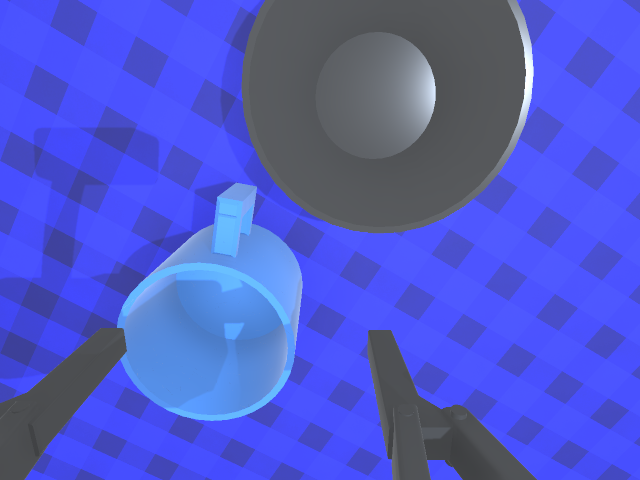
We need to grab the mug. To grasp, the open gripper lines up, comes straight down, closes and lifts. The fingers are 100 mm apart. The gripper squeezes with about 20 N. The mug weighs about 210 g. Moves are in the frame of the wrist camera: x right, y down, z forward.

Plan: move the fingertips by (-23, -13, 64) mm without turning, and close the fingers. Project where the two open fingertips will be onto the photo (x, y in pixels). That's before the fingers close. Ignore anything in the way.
(138, 290) and (314, 291)

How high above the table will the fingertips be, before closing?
37 mm

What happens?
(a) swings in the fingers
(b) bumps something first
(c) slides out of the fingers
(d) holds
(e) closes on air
d

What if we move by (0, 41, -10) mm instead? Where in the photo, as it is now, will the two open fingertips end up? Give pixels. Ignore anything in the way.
(113, 450) and (370, 452)

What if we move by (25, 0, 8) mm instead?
(192, 335) and (423, 337)

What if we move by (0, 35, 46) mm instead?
(166, 386) and (357, 388)

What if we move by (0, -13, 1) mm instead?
(126, 307) and (367, 309)
